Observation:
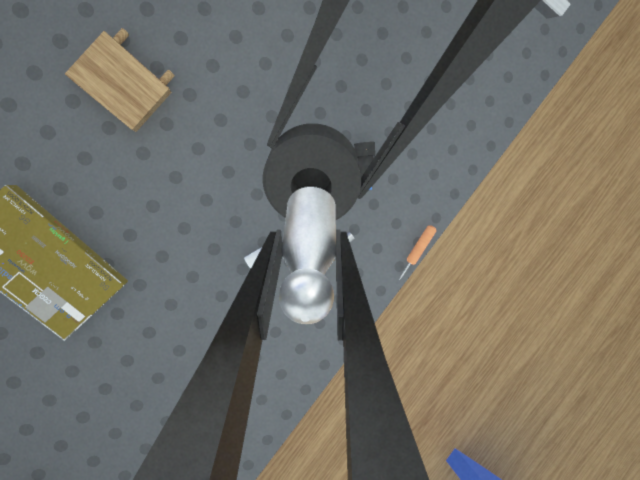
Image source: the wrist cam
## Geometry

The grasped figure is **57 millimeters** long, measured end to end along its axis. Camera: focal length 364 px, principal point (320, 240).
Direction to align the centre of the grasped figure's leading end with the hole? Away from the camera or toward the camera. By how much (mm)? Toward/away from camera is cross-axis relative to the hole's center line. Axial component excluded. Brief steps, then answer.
Leading end at (311, 205), hole at (311, 187)
Gap along the axis ≈ 29.5 mm
Pushed straight in, it lands at (314, 177)
Its miss has a component of 9.9 px toward the camera
Scale that way ≈ 1.84 px/mm
Offset = 9.9 / 1.84 = 5.4 mm
Answer: away, 5.4 mm
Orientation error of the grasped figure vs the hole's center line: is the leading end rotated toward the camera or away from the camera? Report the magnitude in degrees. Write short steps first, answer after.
If it were straight, the grasped figure would be seen about 28° from end-on
It's seen about 38° from end-on
Its tail end leans 38 - 28 = 10° away from the camera, so its leading end points toward the camera
Answer: toward, 10°
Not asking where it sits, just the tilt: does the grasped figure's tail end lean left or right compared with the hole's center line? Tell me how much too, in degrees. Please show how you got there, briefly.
Leading end at (311, 205)
50 mm back along its center line: (306, 300)
If it were straight, that would be at (304, 281)
The difference has a component of 3.9 px right
At about 3.12 px/mm, that's 3.9 / 3.12 = 1.2 mm
Its tail end leans asin(1.2 / 50) = 1° that way, so its leading end points left
Answer: right, 1°
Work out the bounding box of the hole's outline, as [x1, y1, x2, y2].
[290, 168, 331, 205]
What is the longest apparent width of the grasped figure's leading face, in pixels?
45 px
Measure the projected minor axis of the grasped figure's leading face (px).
35 px
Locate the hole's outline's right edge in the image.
(331, 189)
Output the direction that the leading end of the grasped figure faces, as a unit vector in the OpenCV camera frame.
[0.02, -0.69, 0.72]
